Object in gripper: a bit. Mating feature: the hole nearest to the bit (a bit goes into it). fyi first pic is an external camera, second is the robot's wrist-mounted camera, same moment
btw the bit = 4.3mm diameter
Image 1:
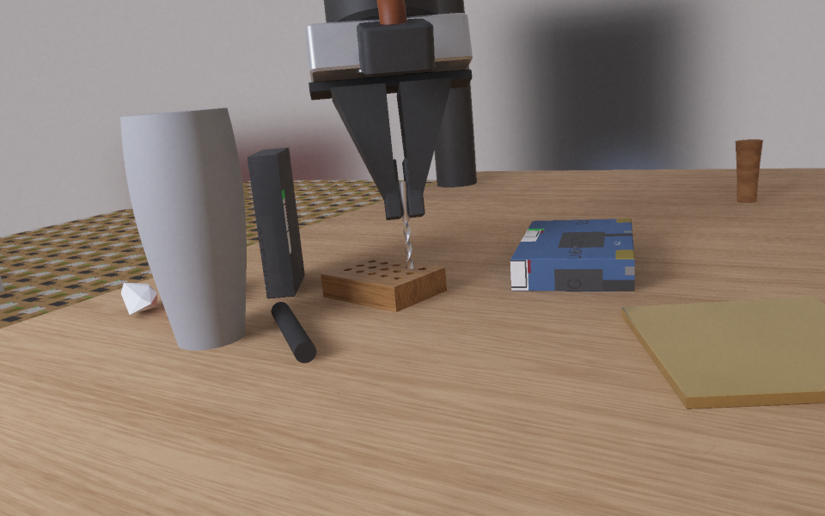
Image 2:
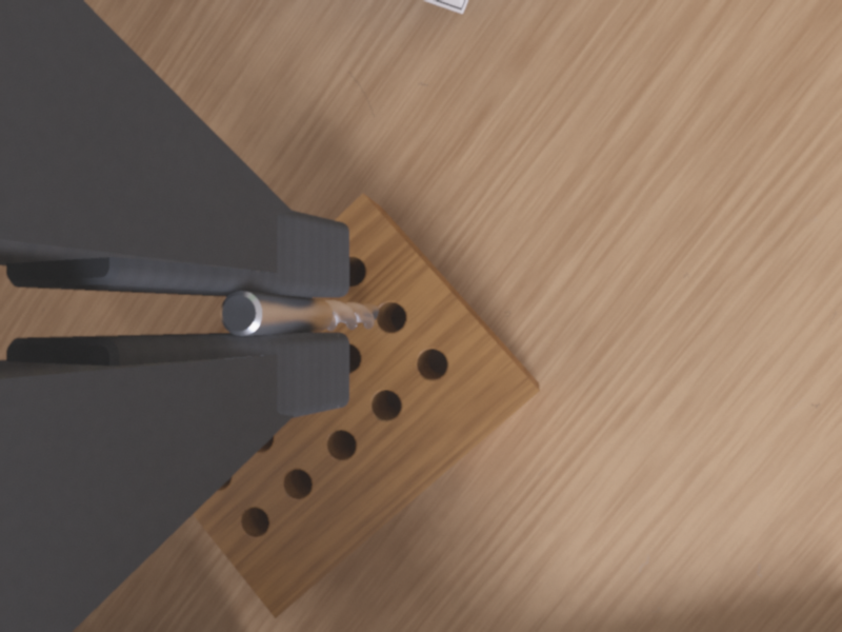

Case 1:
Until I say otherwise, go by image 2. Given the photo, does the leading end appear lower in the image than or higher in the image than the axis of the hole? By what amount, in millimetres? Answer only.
0.2 mm higher
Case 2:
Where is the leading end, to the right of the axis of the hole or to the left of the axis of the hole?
left
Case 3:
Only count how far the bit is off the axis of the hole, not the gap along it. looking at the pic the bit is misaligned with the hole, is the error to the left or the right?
to the left
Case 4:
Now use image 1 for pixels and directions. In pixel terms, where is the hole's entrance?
(410, 273)
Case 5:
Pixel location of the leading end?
(410, 268)
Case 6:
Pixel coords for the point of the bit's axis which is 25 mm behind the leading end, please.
(406, 227)
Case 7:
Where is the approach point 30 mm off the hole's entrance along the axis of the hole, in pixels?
(406, 224)
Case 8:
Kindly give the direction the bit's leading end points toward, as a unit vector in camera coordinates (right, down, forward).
[0.08, 0.97, 0.25]
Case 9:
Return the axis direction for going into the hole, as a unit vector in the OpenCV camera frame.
[0.08, 0.97, 0.25]
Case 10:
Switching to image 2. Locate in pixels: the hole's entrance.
(391, 317)
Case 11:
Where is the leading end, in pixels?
(370, 316)
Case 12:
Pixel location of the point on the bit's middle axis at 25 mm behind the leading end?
(326, 315)
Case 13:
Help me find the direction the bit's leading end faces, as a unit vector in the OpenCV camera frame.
[0.17, 0.00, 0.98]
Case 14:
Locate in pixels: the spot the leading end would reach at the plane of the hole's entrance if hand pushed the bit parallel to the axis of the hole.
(374, 316)
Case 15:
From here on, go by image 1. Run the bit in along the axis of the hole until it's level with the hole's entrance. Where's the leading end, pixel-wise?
(410, 272)
